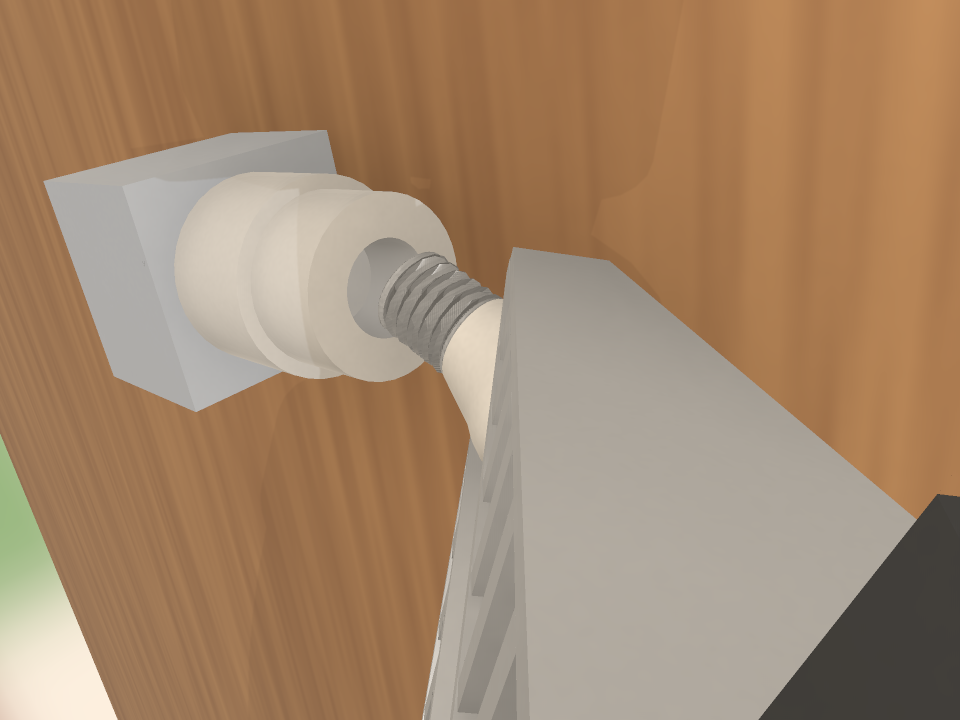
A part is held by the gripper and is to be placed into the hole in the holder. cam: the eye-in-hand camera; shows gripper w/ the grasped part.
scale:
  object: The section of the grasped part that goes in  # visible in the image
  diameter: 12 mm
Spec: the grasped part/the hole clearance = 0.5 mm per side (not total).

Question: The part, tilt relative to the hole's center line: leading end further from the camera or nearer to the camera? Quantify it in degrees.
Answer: 13 degrees nearer

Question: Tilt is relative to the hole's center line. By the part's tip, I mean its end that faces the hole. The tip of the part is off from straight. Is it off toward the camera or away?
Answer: toward

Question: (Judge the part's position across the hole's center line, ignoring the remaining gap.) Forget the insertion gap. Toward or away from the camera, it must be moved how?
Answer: Toward the camera

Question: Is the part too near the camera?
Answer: No
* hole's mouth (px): (388, 288)
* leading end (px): (410, 290)
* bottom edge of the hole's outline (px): (380, 338)
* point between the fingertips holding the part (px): (534, 350)
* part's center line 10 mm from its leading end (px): (466, 332)
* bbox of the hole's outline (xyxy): [347, 237, 426, 338]
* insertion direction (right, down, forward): [-0.70, -0.17, 0.69]
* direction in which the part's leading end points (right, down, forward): [-0.71, -0.55, 0.45]
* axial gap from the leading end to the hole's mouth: 3.6 mm
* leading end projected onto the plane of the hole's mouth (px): (392, 287)
